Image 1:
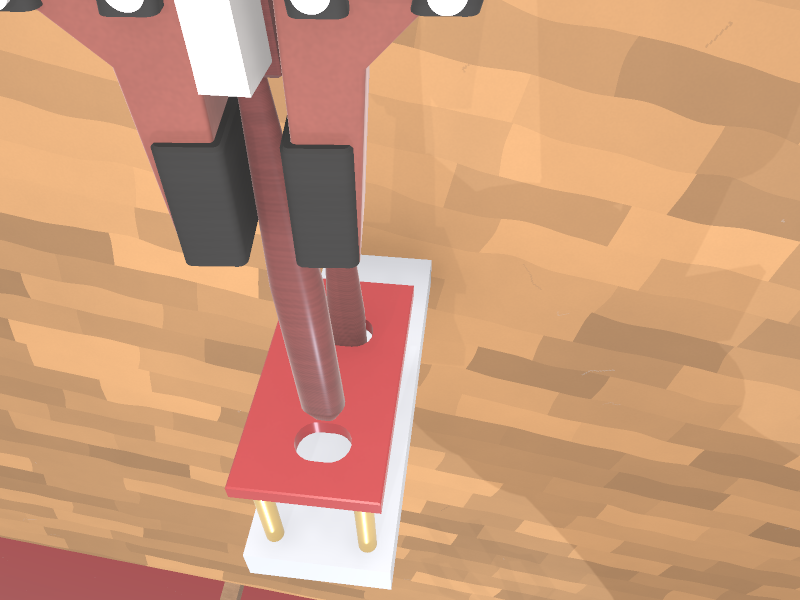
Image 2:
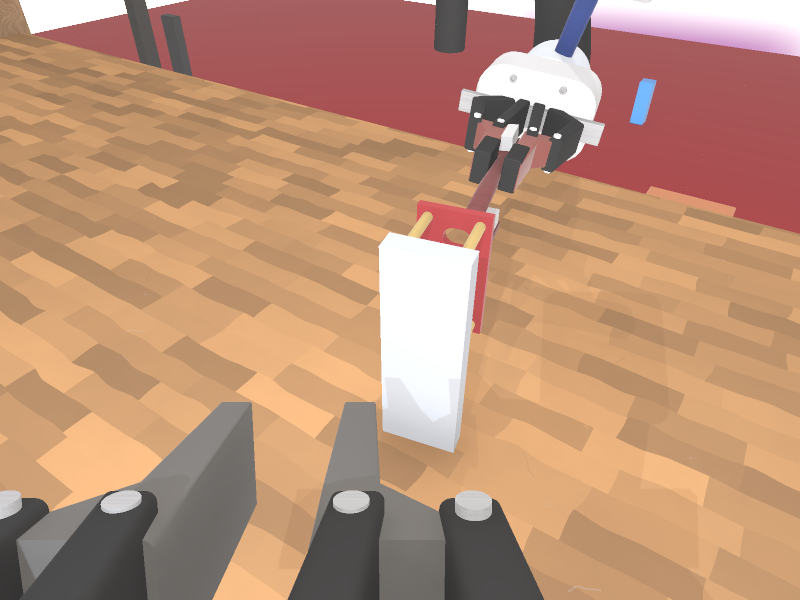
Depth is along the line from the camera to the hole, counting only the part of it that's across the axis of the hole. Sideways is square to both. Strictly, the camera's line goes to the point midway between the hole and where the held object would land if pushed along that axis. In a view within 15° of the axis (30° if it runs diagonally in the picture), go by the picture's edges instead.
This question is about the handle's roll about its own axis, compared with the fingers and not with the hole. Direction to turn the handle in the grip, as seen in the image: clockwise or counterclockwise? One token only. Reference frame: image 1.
counterclockwise
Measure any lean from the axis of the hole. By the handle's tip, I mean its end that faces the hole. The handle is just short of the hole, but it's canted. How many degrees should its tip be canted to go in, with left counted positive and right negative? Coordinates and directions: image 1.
+2°
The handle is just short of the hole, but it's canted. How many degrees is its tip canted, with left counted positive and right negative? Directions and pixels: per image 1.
-2°
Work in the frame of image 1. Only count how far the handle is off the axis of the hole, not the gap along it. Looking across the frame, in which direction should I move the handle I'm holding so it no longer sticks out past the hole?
To the left.
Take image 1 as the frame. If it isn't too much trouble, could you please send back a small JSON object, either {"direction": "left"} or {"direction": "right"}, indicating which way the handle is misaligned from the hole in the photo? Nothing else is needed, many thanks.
{"direction": "right"}
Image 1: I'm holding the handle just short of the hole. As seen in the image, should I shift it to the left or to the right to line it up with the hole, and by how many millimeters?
To the left, 1.7 mm
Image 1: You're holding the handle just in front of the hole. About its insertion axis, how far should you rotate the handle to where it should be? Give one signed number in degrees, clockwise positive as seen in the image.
-3°
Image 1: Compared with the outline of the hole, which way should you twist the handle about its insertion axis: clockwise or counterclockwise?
Twist it counterclockwise.
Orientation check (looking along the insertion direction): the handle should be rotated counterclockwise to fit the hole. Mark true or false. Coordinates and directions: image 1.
True
